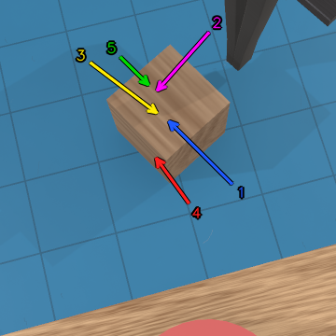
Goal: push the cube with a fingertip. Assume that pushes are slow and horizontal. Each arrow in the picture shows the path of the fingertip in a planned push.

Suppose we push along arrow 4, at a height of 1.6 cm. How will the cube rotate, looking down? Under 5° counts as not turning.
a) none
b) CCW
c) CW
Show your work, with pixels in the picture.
The push goes from (188, 202) to (156, 158).
In the picture, it goes mostly up.
The center of mass is at (169, 117). Projected to the push's height, it's at (170, 123).
The push's line passes left of the center of mass.
Pushing up, left of the center of mass, turns it clockwise.
Answer: c
